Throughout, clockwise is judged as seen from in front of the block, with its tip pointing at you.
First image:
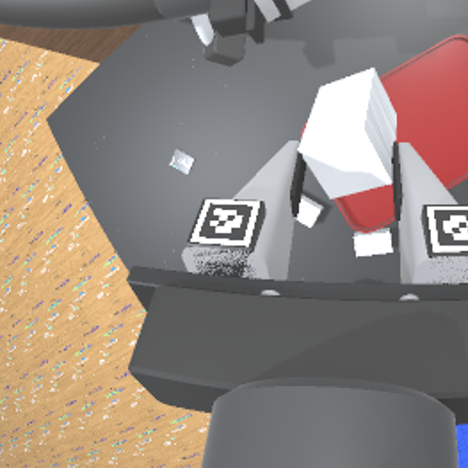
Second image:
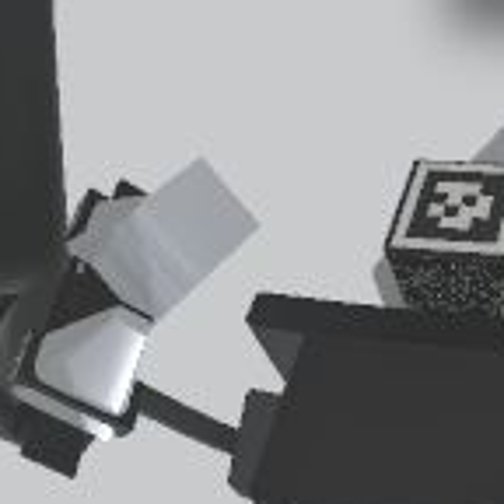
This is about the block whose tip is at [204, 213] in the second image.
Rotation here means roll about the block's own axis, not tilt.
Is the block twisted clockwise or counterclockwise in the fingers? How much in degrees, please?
clockwise, 25.5°

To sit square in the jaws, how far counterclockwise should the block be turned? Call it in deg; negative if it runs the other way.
+25.5

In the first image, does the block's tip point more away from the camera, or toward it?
away
